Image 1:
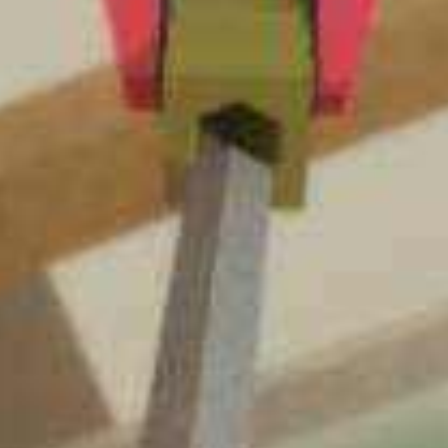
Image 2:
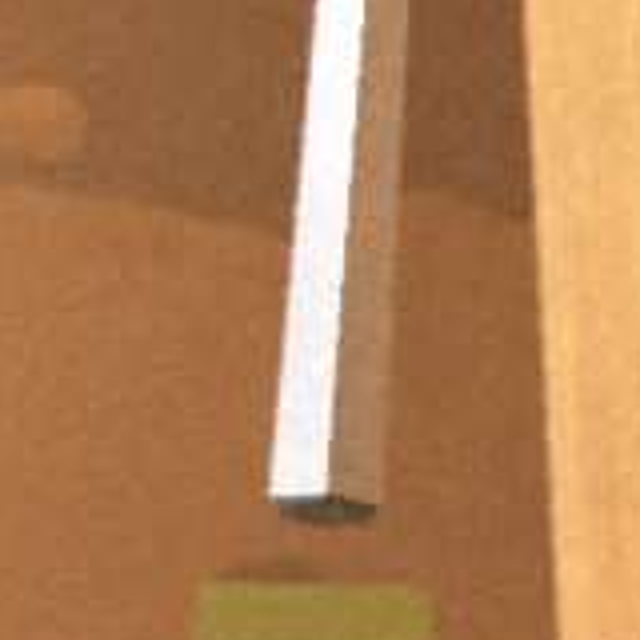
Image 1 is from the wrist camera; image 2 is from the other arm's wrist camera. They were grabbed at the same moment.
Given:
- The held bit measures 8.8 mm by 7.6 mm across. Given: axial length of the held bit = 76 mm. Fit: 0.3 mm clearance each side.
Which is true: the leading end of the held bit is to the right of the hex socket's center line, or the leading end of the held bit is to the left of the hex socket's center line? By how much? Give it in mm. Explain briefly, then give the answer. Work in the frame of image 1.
Tip at (230, 182), hex socket at (236, 144)
Gap along the axis ≈ 5.8 mm
Pushed straight in, it lands at (231, 148)
Its miss has a component of 4.8 px to the left
Scale that way ≈ 10.2 px/mm
Offset = 4.8 / 10.2 = 0.5 mm
=> 0.5 mm left

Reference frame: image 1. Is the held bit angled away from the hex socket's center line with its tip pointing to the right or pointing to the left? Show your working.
Tip at (230, 182)
30 mm back along its center line: (200, 415)
If it were straight, that would be at (226, 416)
The difference has a component of 25.9 px to the left
At about 13.54 px/mm, that's 25.9 / 13.54 = 1.9 mm
Its tail end leans asin(1.9 / 30) = 4° that way, so its tip points to the right
=> right

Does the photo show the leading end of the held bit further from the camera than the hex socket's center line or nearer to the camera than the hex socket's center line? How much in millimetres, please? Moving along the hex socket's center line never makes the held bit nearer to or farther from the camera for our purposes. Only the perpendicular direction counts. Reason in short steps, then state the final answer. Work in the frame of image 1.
Image 1: tip at (230, 182), hex socket at (236, 144)
Image 2: tip at (325, 515), hex socket at (316, 604)
Let g be the gap along the axis, d the offset away from image 1's camera, and s the offset to the right in image 1
s ≈ -0.5 mm
In image 1 it looks 3.6 mm out along the axis: 0.55 g + 0.84 d = 3.6
In image 2 it looks 5.7 mm out along the axis: 0.99 g - 0.14 d = 5.7
Solving: g = 5.8 mm, d = 0.5 mm
=> 0.5 mm further

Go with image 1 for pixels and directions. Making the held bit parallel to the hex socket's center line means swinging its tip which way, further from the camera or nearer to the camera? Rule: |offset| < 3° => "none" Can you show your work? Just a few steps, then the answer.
Tip at (230, 182)
30 mm back along its center line: (200, 415)
If it were straight, that would be at (226, 416)
The difference has a component of 0.5 px further from the camera
At about 10.1 px/mm, that's 0.5 / 10.1 = 0.0 mm
Its tail end leans asin(0.0 / 30) = 0° that way
=> none
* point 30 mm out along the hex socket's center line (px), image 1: (233, 356)
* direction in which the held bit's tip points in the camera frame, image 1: [0.15, -0.45, 0.88]
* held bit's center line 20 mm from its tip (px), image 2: (345, 251)
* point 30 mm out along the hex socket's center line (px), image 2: (323, 199)
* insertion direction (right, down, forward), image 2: [-0.03, 0.87, -0.50]
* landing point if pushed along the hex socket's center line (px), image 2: (324, 605)
